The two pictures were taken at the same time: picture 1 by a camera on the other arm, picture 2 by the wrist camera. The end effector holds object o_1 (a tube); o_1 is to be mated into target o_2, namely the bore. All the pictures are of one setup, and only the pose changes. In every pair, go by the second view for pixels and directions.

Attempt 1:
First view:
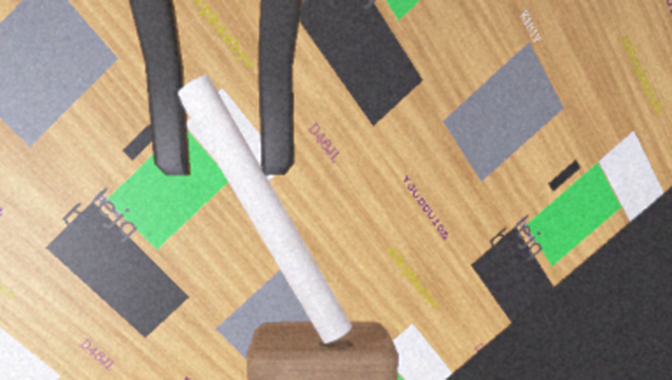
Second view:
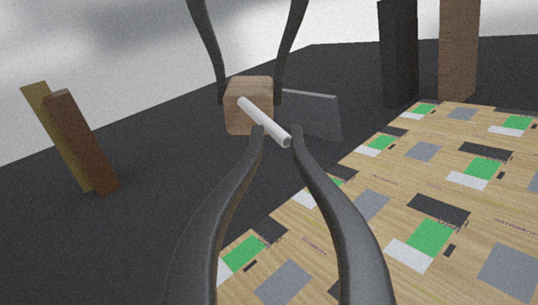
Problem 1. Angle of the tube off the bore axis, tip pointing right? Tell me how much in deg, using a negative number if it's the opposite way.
-29
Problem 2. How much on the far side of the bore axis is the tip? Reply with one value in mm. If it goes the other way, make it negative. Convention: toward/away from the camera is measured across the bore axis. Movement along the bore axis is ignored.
-3.7

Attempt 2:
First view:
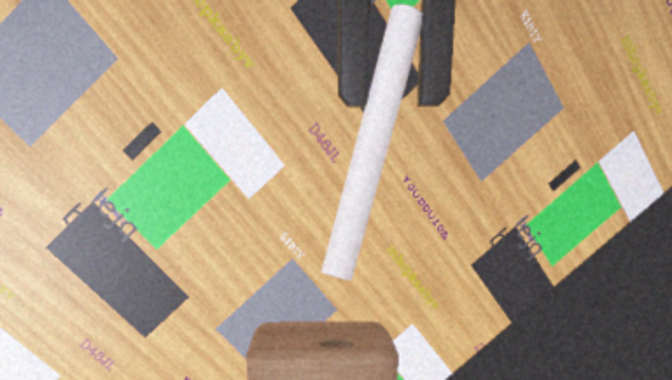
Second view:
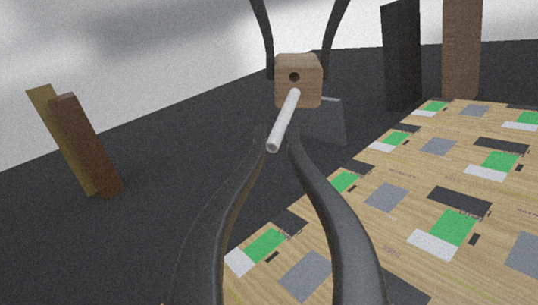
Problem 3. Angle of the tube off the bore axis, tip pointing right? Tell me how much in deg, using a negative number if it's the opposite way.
17
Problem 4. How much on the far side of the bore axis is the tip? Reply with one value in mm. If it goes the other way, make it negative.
5.0

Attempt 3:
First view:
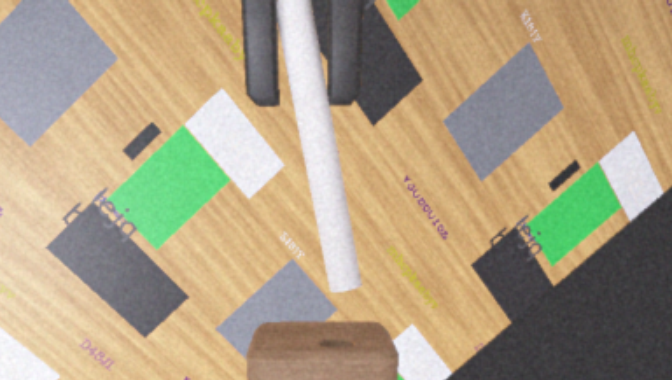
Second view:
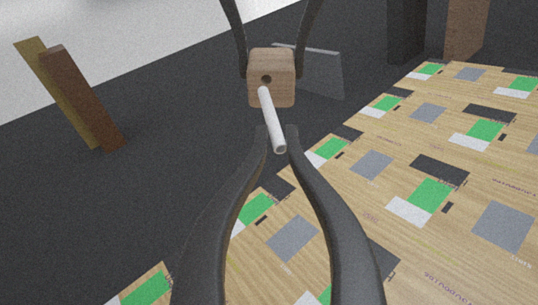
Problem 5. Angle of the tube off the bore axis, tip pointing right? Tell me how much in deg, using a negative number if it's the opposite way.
-11
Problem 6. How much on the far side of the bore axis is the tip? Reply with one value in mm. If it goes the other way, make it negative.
1.2

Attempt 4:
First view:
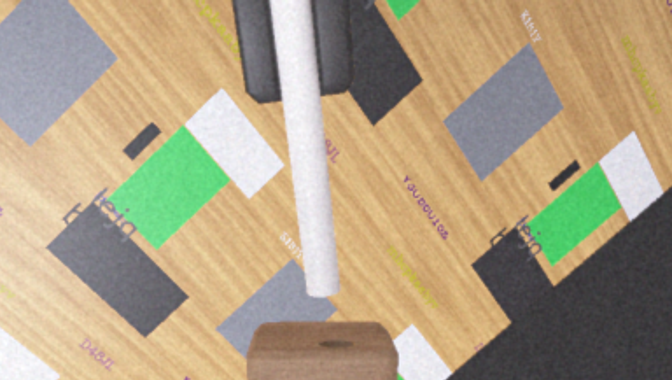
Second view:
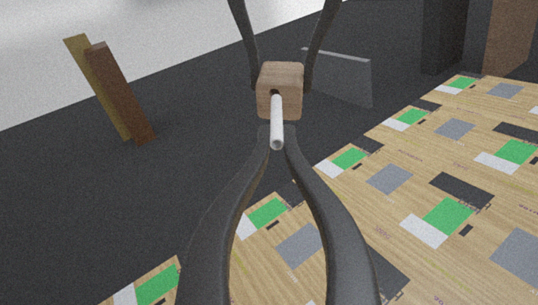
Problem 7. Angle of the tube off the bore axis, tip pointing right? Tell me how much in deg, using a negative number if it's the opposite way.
-5
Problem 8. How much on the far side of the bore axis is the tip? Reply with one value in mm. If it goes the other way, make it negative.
-3.5

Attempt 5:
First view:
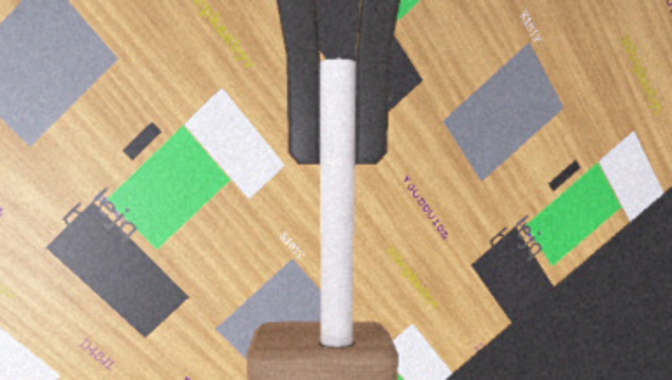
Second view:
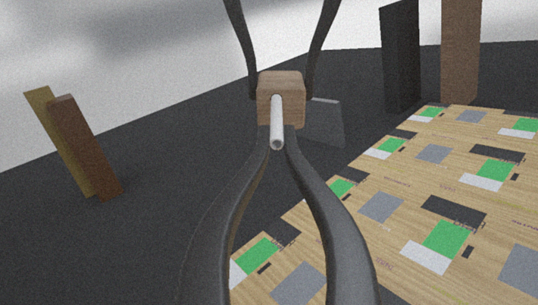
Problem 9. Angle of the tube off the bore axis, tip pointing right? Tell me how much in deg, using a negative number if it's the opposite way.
0
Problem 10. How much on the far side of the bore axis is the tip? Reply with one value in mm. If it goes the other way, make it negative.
0.0
